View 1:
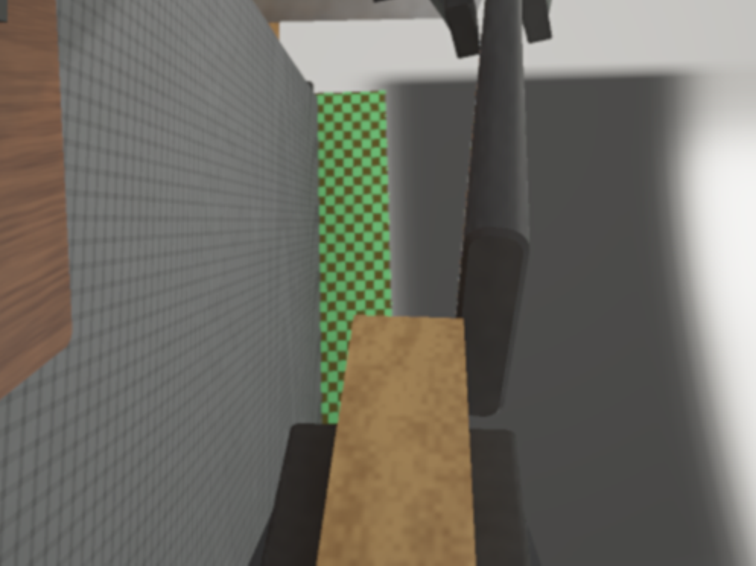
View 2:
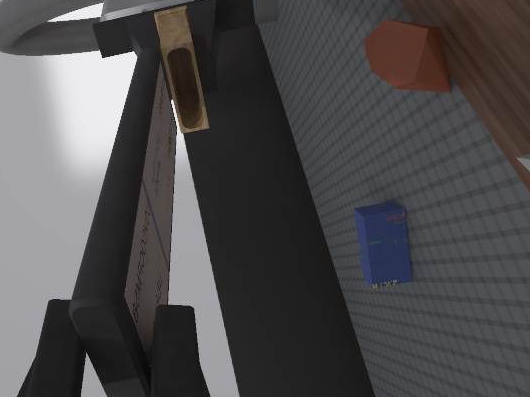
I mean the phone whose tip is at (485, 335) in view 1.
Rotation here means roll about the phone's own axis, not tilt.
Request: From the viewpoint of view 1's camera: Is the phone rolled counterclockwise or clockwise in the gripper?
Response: Clockwise
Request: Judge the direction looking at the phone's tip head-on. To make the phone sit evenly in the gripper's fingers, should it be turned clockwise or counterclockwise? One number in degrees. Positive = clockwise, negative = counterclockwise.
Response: -17
